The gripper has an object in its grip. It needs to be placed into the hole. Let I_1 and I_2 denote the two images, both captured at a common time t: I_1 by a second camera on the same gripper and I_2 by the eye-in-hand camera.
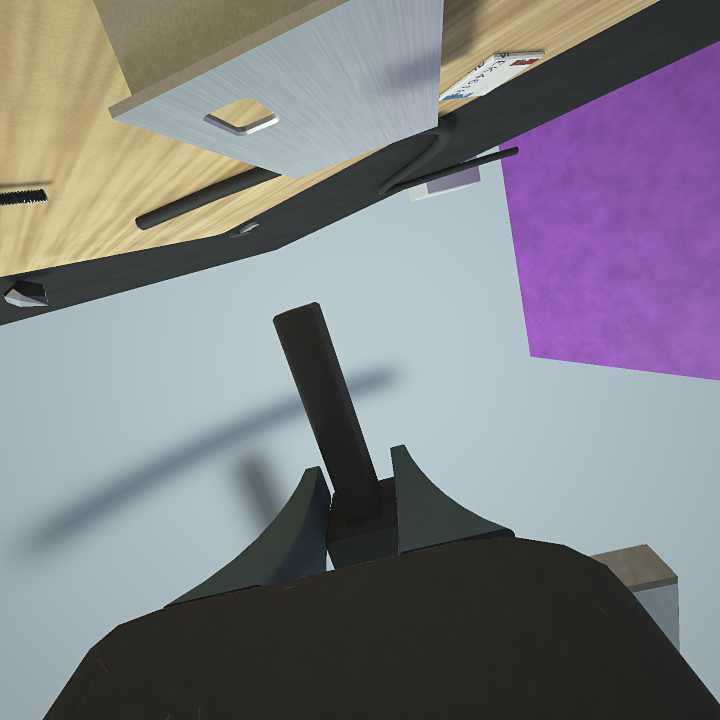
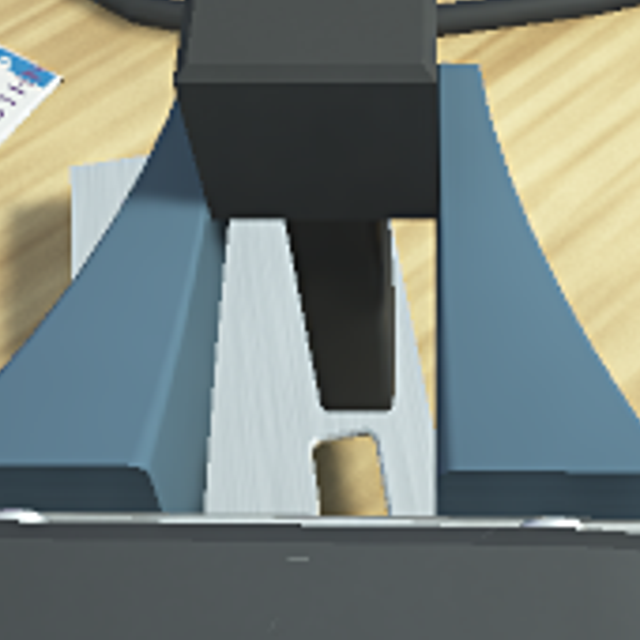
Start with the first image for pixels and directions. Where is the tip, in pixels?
(296, 308)
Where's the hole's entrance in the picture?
(244, 119)
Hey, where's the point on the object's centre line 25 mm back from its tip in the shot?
(331, 408)
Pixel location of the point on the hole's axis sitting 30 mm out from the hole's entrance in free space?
(294, 270)
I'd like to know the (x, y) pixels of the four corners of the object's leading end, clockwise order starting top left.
(274, 316), (287, 310), (315, 301), (307, 305)
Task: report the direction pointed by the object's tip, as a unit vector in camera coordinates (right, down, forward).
[-0.30, -0.93, -0.21]
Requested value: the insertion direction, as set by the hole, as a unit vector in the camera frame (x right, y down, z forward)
[-0.28, -0.92, -0.29]
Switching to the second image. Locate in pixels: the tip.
(358, 358)
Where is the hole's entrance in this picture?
(349, 482)
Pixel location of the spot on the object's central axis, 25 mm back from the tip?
(347, 265)
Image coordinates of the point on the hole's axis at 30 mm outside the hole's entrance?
(342, 385)
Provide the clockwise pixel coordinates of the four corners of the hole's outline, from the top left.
(310, 440), (373, 429), (390, 526), (324, 538)
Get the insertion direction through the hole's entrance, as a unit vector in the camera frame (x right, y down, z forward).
[-0.01, 0.67, 0.74]
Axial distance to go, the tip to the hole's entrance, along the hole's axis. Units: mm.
38 mm
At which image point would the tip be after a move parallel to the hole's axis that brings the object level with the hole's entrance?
(365, 485)
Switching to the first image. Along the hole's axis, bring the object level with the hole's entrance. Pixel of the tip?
(232, 122)
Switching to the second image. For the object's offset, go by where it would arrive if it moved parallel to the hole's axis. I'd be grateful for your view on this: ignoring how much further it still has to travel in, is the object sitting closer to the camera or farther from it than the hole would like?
closer
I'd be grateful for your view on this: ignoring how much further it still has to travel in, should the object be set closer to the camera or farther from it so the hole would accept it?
farther
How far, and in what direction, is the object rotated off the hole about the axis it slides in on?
11 degrees clockwise
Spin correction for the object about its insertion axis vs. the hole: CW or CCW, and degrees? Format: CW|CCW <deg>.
CCW 11
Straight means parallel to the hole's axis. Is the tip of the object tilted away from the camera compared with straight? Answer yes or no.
yes
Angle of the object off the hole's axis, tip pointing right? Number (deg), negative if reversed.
2
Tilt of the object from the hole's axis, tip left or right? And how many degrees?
2° right
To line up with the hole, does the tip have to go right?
no
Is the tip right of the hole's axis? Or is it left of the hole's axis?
right
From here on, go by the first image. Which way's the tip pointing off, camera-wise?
Away from the camera.
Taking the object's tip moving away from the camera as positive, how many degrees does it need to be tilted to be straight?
-5°
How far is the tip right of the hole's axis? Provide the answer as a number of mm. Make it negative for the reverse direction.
-2
